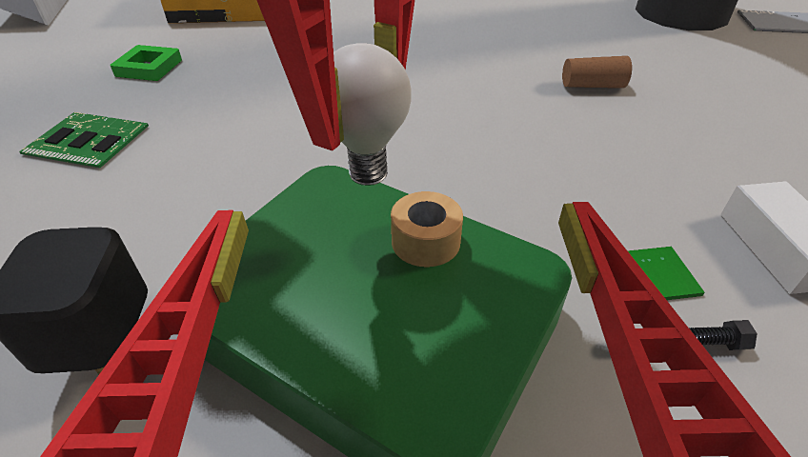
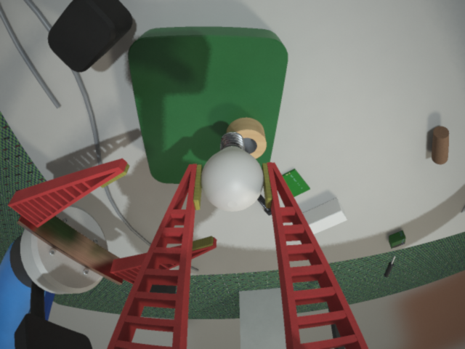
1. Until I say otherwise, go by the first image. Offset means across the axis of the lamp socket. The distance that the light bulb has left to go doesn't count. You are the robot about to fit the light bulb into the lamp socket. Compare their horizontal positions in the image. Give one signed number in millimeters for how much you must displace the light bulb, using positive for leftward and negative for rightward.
-18.5 mm
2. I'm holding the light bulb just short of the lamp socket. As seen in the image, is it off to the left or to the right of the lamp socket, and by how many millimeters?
To the left, 18.5 mm
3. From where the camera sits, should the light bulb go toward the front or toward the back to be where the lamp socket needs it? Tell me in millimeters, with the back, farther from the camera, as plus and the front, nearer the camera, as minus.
-1.1 mm
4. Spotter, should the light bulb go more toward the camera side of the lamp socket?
Yes
